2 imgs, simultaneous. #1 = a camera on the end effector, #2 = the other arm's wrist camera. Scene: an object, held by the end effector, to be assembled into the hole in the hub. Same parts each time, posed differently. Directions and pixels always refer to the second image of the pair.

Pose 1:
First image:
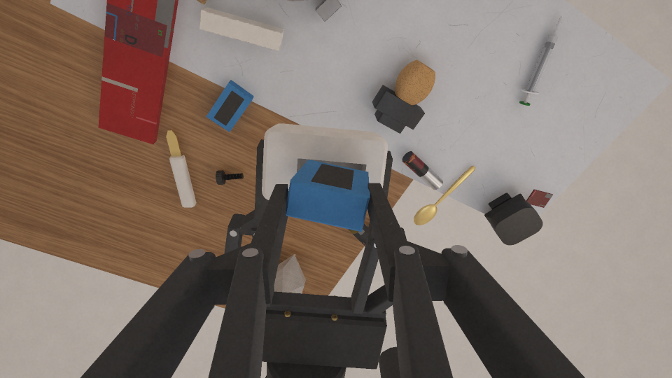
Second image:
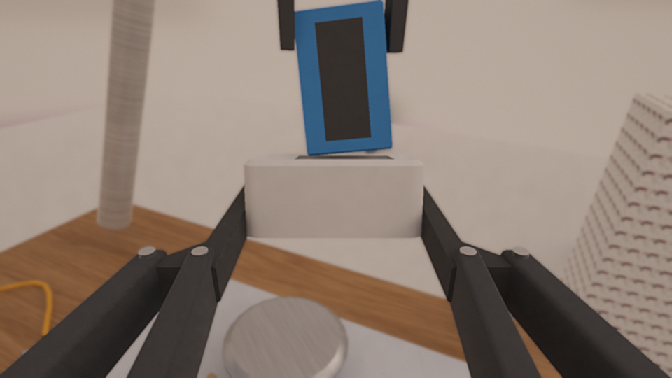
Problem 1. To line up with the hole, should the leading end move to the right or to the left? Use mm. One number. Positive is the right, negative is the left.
-2.6

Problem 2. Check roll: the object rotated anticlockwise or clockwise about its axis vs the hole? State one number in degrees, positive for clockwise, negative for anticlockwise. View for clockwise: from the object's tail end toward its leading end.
+6

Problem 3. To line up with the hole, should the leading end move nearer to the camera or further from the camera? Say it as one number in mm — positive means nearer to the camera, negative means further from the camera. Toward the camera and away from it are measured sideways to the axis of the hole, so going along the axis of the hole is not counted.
+1.0

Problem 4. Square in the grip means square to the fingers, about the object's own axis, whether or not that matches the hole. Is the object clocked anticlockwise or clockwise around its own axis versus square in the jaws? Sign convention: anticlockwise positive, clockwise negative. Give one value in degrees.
-12

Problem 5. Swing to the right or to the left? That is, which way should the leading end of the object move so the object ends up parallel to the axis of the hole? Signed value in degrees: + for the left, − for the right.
+5
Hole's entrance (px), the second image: [344, 157]

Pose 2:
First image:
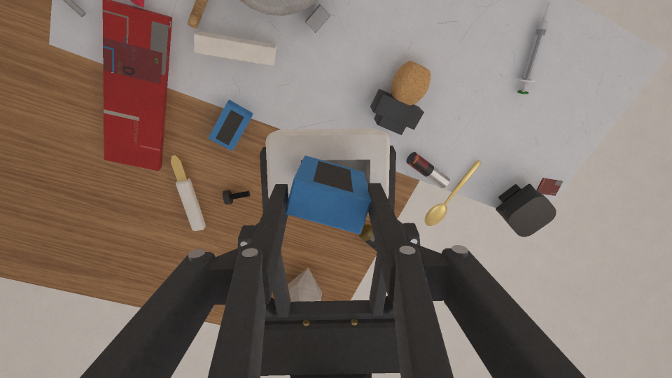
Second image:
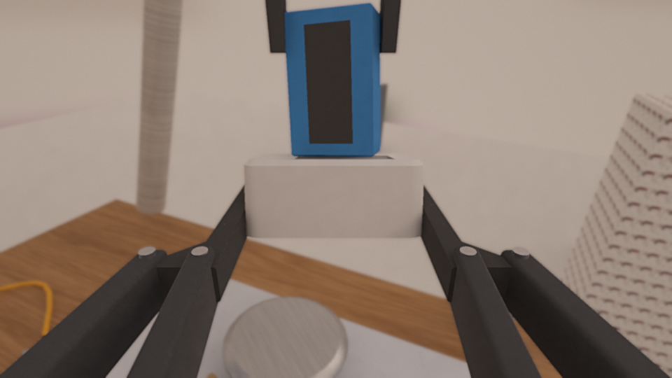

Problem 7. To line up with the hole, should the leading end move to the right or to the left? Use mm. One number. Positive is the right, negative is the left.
+2.8

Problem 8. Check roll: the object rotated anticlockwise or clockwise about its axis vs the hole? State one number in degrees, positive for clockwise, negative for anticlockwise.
+17

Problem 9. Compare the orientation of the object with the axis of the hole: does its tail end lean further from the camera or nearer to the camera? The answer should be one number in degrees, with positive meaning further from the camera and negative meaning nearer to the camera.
-4

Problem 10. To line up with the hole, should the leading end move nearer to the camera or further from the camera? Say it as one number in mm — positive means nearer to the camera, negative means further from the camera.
+1.0

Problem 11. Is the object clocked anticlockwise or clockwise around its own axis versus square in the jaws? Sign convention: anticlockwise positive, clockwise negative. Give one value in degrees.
-17

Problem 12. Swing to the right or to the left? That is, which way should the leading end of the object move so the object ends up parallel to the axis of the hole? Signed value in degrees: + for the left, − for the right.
+2
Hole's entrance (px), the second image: [344, 157]

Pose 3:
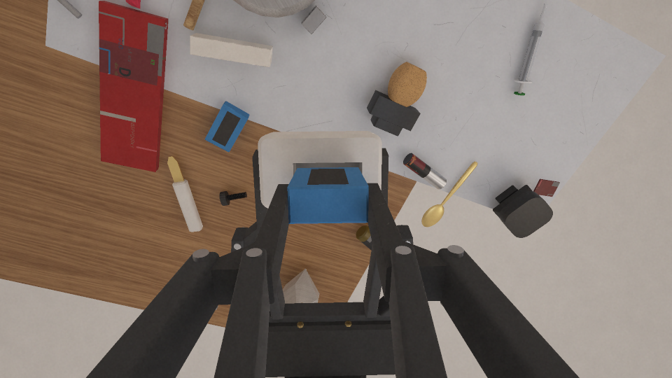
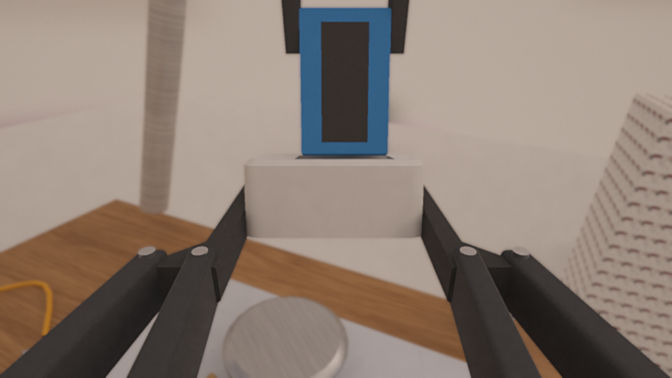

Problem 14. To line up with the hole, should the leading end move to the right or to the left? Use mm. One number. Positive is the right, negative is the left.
0.0

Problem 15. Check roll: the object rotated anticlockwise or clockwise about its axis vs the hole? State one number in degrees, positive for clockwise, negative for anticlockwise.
0

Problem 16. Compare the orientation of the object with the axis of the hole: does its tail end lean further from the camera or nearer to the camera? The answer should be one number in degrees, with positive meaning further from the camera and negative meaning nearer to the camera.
0

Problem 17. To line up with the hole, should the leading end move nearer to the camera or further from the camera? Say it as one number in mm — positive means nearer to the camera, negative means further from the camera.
0.0

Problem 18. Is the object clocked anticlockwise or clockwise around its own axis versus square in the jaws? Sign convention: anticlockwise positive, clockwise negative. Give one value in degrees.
0

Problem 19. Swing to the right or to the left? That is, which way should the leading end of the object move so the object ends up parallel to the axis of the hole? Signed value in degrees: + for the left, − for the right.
0
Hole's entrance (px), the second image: [344, 157]

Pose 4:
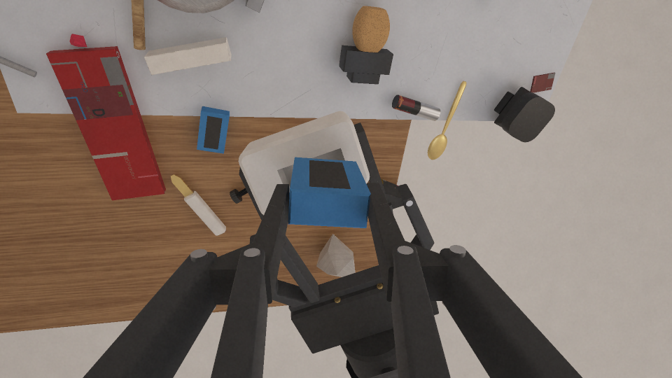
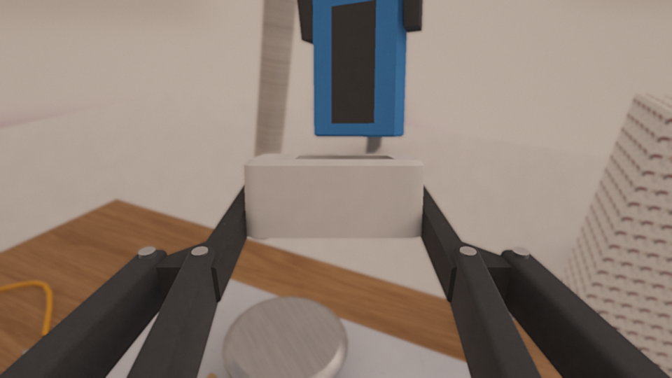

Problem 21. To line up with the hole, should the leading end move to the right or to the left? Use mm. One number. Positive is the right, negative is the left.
-5.9

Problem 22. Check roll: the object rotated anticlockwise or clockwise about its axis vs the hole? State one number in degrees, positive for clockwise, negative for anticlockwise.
+24

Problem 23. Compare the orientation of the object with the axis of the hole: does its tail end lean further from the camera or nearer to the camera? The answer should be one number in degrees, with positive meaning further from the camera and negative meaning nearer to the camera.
0

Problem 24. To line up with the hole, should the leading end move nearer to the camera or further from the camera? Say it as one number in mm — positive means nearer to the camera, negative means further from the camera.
+2.4

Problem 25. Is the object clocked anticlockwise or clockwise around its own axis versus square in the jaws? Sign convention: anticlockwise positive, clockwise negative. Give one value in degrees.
-5

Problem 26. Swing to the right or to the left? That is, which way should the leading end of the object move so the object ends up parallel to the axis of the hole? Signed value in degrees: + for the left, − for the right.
0
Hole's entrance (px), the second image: [344, 157]

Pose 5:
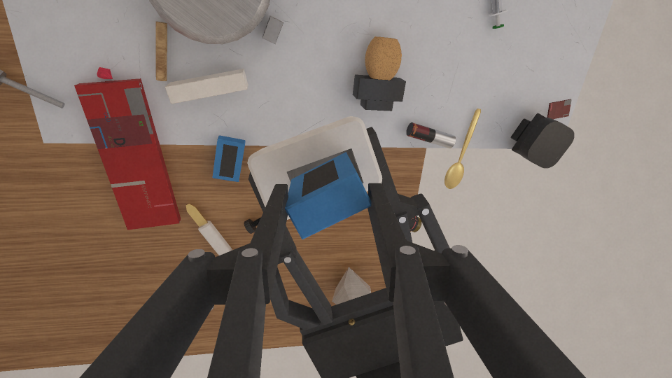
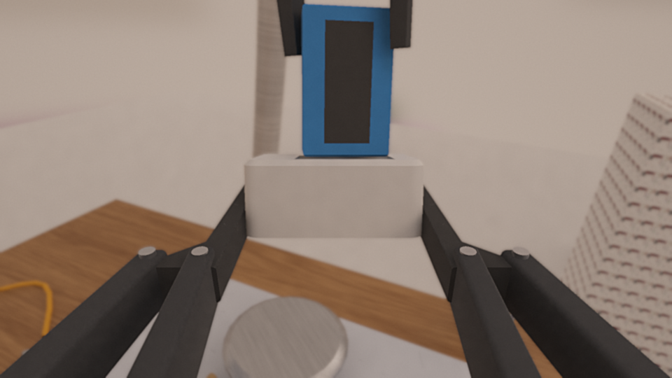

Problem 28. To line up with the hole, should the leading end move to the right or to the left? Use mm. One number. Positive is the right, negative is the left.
+0.1

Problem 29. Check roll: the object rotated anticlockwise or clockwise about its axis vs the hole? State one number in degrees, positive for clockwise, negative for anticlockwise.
-7

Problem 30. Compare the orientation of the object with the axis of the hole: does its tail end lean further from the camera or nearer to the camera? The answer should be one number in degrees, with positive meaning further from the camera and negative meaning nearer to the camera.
-3

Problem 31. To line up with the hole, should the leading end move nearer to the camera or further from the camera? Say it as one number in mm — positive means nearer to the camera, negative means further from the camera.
0.0

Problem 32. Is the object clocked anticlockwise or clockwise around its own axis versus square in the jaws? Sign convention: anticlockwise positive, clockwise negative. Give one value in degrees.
+26

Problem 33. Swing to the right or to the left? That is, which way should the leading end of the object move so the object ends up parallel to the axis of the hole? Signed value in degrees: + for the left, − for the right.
-1
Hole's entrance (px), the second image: [344, 157]
